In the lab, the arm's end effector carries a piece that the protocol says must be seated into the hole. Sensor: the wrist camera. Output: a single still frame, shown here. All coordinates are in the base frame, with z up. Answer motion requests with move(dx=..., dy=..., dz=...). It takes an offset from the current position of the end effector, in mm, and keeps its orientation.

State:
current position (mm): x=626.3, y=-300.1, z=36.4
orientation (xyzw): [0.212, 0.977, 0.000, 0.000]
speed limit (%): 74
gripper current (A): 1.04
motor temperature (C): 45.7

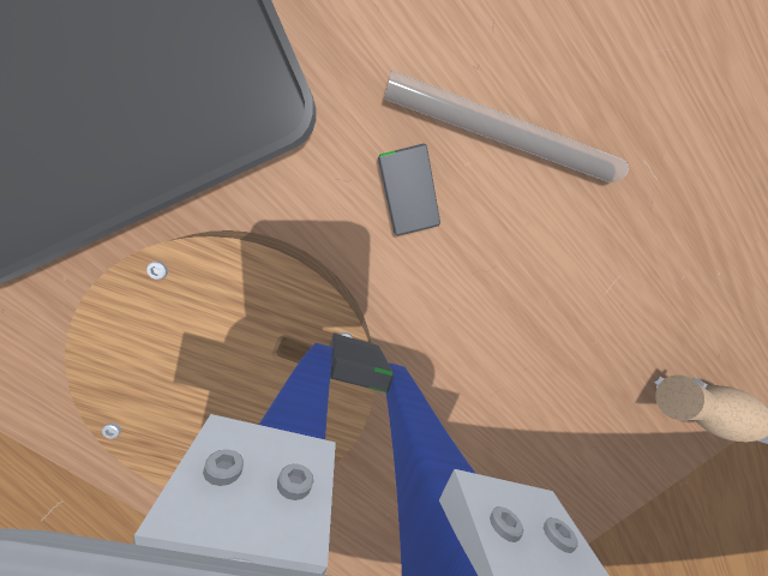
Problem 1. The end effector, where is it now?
x=626.3, y=-300.1, z=36.4
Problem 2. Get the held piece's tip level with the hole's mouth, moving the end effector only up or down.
move(dx=0.0, dy=0.0, dz=-2.8)
